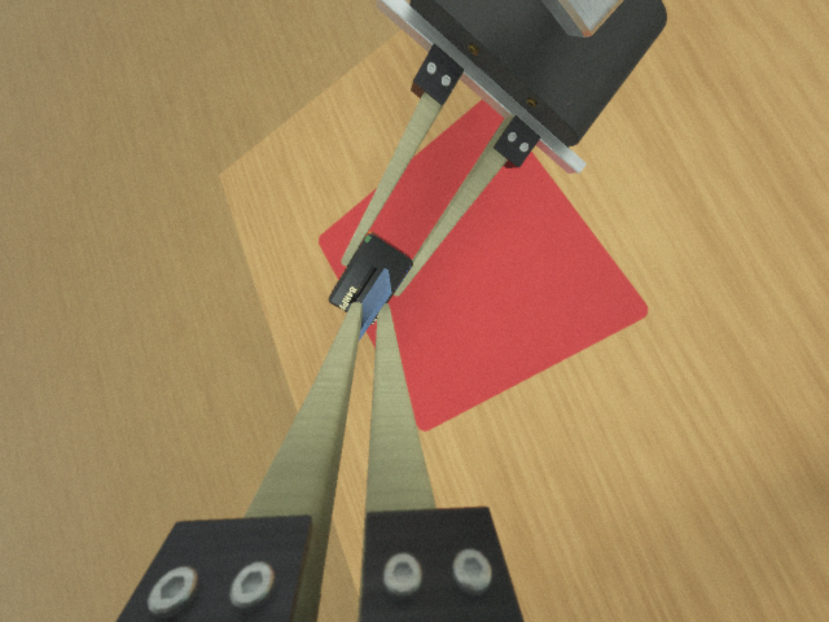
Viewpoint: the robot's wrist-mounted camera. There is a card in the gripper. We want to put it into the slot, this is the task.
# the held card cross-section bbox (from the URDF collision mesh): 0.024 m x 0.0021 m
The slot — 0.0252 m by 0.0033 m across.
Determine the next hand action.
Swing the card's rear end 2.7 deg toward the top of the picture, pivoting on its leading end. Move the card 5.9 mm to the left and 5.6 mm toward the bottom of the picture. Then push it straight in.

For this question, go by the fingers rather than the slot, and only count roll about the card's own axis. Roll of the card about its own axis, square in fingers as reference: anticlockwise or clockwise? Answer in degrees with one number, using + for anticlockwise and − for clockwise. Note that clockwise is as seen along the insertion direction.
-32.0

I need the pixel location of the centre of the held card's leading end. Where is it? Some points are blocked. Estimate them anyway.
(372, 289)

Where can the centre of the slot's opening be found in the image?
(362, 285)

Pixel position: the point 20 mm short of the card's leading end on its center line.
(372, 305)

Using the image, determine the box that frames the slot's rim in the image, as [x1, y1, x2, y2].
[348, 265, 377, 305]

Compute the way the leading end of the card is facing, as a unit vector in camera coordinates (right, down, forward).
[-0.11, -0.38, 0.92]

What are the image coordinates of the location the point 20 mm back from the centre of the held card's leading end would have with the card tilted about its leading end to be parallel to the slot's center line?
(372, 303)

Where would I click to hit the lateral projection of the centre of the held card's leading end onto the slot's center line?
(360, 301)

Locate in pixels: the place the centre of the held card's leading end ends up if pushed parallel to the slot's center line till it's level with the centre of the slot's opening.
(372, 275)
